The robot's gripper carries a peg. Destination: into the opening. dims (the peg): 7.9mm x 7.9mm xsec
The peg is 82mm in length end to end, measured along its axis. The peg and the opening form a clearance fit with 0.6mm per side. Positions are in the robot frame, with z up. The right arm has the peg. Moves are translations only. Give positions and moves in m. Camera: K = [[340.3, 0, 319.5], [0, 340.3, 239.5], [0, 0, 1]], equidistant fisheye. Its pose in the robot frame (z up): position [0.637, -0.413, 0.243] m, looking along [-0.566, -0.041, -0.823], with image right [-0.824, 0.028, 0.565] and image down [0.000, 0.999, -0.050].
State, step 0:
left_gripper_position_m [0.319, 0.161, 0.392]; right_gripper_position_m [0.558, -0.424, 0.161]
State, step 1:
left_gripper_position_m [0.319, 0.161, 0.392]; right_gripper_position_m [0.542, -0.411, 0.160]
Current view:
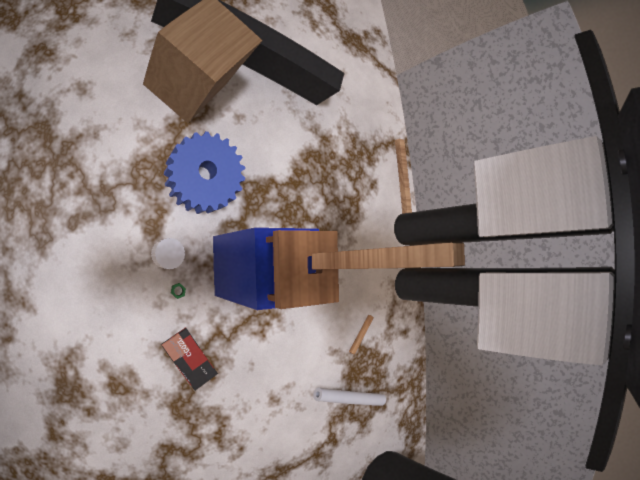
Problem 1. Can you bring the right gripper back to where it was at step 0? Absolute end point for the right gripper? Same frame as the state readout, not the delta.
[0.558, -0.424, 0.161]
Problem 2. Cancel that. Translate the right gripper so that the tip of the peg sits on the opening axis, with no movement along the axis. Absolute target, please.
[0.543, -0.409, 0.160]
